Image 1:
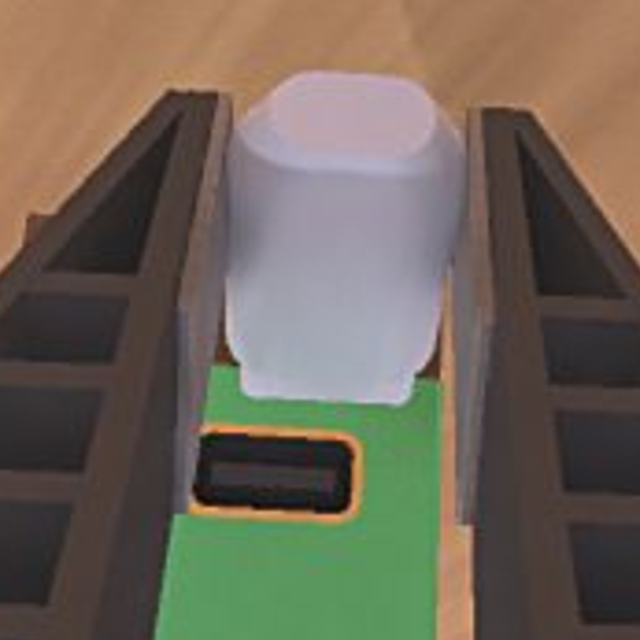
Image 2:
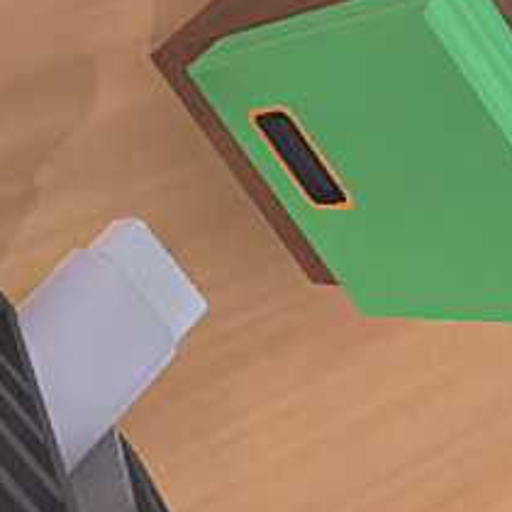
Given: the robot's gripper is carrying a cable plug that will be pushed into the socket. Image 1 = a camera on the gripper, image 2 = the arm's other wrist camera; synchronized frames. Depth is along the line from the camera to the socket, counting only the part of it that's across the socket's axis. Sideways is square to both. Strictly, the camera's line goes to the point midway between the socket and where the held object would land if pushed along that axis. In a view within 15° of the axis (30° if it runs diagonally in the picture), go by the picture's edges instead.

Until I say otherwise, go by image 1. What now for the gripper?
Shift the cable plug 3.2 mm left. Then guide it straight in.
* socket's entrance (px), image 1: x=274, y=472
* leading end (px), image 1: x=328, y=364
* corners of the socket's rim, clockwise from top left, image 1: x=198, y=430, x=355, y=440, x=351, y=515, x=190, y=506
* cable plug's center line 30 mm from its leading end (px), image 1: x=346, y=184
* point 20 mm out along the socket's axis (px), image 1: x=287, y=378
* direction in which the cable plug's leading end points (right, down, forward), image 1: [-0.13, 0.59, 0.80]
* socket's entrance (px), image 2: x=300, y=158
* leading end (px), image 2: x=161, y=262
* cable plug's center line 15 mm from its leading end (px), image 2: x=77, y=351
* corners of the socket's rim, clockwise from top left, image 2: x=250, y=115, x=284, y=108, x=351, y=202, x=314, y=205
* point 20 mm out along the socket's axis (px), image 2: x=197, y=261
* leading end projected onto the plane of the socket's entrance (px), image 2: x=287, y=138
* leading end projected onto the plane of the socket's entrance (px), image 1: x=308, y=479
